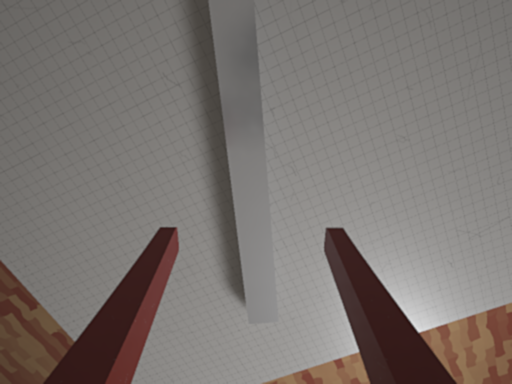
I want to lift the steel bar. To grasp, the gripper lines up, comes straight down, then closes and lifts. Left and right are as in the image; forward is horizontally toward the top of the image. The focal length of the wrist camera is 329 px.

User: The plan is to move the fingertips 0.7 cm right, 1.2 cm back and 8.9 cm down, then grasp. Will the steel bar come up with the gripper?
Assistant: Yes.

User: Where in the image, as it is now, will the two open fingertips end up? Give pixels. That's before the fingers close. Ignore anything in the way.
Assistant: (215, 187) and (308, 188)

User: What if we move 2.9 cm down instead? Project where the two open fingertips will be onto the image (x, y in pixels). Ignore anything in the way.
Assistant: (189, 209) and (313, 209)

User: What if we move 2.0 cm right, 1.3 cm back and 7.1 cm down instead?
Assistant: (232, 198) and (331, 199)

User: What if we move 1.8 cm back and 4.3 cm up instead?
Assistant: (157, 344) and (345, 344)

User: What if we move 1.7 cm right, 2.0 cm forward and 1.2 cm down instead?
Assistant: (216, 185) and (359, 185)

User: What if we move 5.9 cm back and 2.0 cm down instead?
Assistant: (194, 308) and (309, 308)

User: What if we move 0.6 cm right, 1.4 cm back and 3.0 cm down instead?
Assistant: (203, 230) and (323, 230)

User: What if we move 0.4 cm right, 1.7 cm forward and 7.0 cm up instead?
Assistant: (124, 327) and (405, 327)

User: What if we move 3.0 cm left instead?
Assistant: (111, 237) and (258, 238)
